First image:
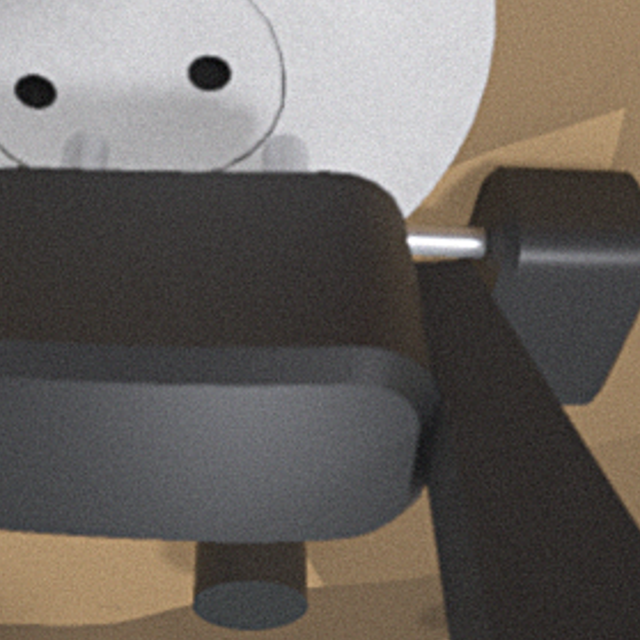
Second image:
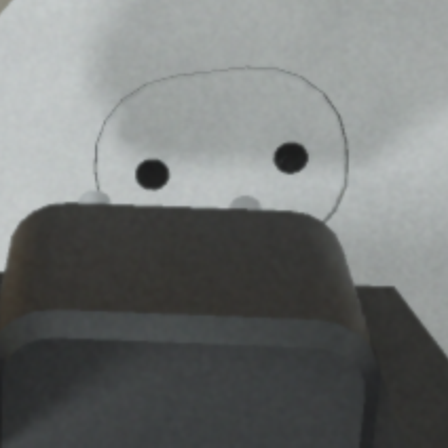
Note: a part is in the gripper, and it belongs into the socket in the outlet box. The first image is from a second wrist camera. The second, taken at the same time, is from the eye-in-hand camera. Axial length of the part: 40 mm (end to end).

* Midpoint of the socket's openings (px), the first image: [121, 83]
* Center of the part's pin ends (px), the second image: [169, 206]
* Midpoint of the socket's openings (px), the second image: [221, 166]
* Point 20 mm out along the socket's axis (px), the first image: [97, 206]

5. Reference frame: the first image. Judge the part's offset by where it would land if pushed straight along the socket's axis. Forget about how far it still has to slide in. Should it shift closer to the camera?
No

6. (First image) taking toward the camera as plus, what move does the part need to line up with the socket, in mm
-1.5 mm
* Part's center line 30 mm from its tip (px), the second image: [177, 357]
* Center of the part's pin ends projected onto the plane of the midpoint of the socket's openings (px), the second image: [165, 167]

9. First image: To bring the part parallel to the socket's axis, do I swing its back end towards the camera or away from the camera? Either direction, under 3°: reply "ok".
Away
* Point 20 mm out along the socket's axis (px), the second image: [236, 237]
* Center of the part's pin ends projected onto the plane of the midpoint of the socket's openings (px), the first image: [192, 82]
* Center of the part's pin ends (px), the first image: [185, 149]

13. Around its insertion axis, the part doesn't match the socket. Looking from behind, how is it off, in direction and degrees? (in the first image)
Clockwise by 9°

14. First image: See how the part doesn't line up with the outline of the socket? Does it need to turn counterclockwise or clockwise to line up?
counterclockwise
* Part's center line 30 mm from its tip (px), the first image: [169, 372]

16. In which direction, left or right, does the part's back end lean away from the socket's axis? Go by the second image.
Left

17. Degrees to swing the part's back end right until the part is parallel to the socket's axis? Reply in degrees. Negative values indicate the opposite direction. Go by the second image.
2

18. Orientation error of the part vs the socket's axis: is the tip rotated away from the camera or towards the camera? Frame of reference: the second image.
Towards

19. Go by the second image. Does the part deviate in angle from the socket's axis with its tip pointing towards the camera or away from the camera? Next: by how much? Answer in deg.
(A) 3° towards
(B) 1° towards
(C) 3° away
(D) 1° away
A
